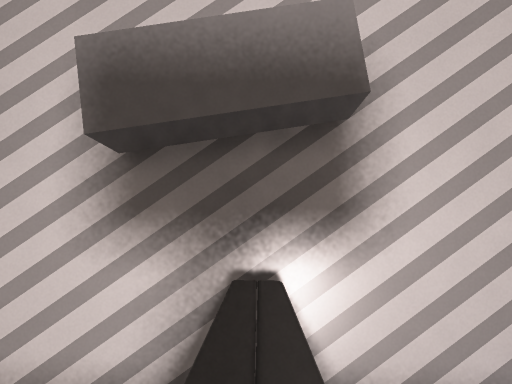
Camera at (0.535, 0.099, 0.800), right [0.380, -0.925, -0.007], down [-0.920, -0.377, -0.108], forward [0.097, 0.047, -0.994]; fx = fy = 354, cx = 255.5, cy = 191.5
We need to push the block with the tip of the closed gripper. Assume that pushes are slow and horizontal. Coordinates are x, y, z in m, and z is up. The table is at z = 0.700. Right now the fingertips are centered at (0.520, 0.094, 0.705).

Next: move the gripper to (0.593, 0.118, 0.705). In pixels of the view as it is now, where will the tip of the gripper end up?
(276, 16)

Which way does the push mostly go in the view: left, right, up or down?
up

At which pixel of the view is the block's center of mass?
(224, 81)

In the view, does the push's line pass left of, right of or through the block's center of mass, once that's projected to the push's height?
Right of it

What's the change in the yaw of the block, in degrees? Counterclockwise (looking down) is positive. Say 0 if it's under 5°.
48
